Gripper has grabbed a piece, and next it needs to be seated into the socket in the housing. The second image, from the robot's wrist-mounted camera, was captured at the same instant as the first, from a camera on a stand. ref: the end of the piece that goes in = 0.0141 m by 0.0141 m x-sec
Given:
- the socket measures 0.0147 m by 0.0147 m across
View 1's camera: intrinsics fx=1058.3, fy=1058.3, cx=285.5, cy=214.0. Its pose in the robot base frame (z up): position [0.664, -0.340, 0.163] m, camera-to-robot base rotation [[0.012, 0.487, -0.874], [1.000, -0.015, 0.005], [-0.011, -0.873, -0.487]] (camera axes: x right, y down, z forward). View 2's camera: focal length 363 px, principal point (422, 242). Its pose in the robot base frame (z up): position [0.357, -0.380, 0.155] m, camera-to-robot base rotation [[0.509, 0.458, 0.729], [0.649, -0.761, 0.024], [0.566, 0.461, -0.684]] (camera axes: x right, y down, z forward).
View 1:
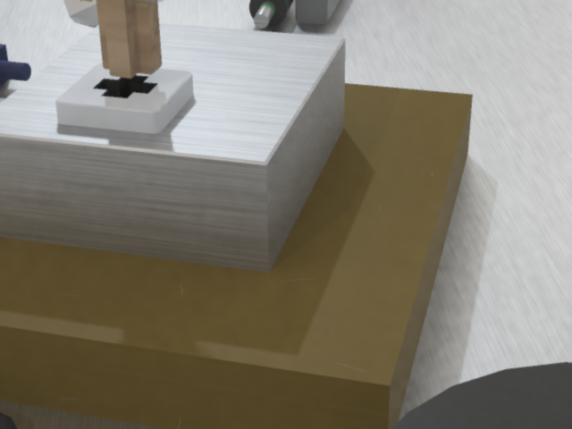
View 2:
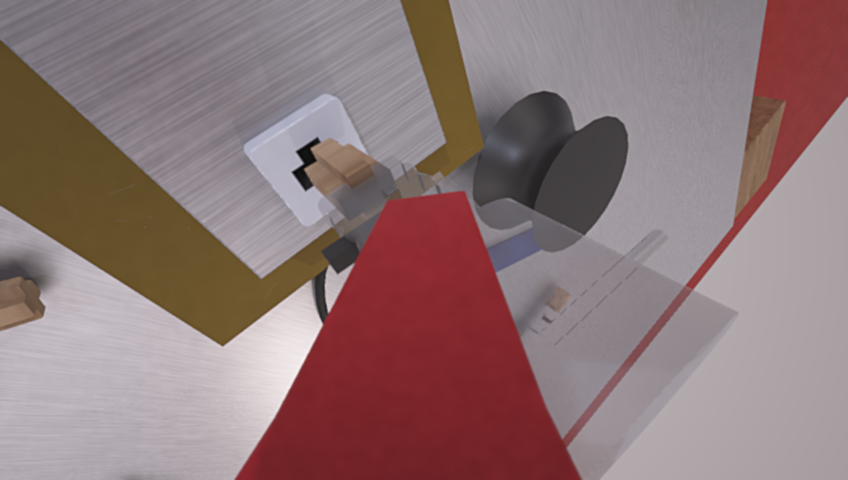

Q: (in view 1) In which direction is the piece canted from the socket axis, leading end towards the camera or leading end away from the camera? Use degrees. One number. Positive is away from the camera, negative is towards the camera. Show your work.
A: Leading end at (132, 68)
10 mm back along its center line: (129, 30)
If it were straight, that would be at (129, 30)
The difference has a component of 0.0 px away from the camera
At about 1.3 px/mm, that's 0.0 / 1.3 = 0.0 mm
Its rear end leans asin(0.0 / 10) = 0° that way
Final answer: 0
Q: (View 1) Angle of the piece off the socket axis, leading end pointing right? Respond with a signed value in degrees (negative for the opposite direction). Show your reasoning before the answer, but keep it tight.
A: Leading end at (132, 68)
10 mm back along its center line: (129, 30)
If it were straight, that would be at (129, 30)
The difference has a component of 0.0 px right
At about 3.98 px/mm, that's 0.0 / 3.98 = 0.0 mm
Its rear end leans asin(0.0 / 10) = 0° that way
Final answer: 0
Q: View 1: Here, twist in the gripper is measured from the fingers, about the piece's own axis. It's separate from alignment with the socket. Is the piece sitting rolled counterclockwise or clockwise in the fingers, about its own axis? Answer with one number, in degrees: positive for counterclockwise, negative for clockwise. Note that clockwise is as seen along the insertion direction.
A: 6
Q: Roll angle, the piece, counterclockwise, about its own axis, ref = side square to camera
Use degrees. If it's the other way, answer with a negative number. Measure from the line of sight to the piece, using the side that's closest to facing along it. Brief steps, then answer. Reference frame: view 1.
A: Across its leading end, its midline runs from (109, 65) to (156, 70)
Square to the camera, that would run from (106, 69) to (158, 66)
So it's rolled about 28° clockwise
Final answer: -28
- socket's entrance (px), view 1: (125, 85)
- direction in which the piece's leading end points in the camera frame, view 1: [0.01, 0.87, 0.49]
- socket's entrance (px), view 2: (321, 166)
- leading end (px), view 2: (331, 164)
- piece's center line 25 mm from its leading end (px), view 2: (374, 199)
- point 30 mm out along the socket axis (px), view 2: (370, 208)
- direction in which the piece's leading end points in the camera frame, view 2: [-0.57, -0.46, 0.68]
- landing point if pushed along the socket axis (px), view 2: (324, 159)
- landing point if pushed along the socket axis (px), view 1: (134, 84)
